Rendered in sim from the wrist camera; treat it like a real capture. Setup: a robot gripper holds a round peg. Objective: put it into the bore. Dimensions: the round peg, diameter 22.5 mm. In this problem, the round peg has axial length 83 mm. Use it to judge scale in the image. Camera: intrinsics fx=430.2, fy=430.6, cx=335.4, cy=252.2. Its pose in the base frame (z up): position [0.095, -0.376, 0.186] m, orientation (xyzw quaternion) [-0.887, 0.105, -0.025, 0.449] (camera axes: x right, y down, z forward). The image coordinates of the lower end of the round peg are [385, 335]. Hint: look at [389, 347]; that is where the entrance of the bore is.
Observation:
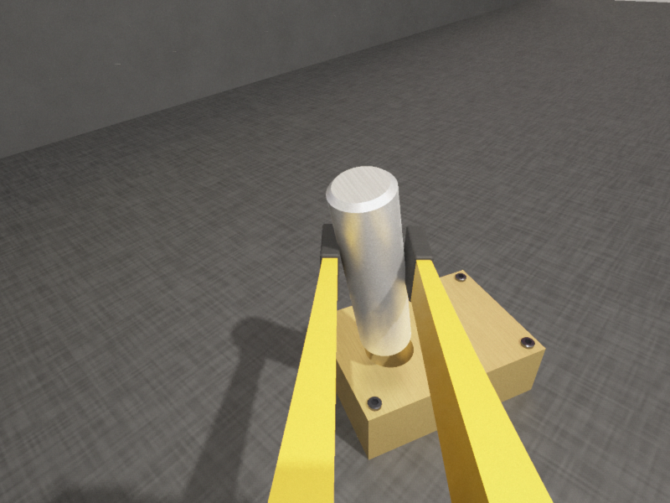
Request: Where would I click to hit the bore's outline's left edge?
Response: [364, 346]
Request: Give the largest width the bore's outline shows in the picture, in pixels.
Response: 49
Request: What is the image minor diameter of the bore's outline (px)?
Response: 37
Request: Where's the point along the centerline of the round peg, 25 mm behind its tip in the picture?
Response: [379, 300]
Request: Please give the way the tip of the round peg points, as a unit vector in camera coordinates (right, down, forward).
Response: [0.17, 0.70, 0.70]
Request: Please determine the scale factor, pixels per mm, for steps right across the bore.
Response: 2.2
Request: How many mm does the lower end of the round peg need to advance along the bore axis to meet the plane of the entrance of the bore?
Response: 12.8 mm
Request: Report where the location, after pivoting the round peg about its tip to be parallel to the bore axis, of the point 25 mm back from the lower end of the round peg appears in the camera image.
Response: [386, 293]
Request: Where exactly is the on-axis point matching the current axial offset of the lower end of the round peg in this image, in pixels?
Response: [389, 328]
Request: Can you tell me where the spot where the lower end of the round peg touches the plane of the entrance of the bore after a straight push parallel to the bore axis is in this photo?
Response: [384, 355]
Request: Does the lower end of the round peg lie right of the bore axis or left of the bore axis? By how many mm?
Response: 1.8 mm left
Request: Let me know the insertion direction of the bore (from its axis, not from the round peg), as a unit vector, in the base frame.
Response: [0.00, 0.00, -1.00]
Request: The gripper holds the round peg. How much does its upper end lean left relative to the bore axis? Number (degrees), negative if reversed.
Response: 6.1
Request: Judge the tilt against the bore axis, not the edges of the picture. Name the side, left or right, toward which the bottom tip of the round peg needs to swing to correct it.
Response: left
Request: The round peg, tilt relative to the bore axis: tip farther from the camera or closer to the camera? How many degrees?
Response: 9.2° farther
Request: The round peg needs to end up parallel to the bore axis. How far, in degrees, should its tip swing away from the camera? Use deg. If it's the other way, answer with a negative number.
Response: -9.2
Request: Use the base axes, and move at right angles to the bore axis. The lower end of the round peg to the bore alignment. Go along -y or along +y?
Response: +y
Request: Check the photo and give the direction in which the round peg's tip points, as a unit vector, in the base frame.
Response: [0.15, 0.12, -0.98]
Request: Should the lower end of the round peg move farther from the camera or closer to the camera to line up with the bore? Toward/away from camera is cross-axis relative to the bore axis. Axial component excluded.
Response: Farther
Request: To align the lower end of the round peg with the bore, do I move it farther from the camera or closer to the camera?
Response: Farther
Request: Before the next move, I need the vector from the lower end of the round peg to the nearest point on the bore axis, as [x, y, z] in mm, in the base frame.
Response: [3.1, 3.6, 0.0]
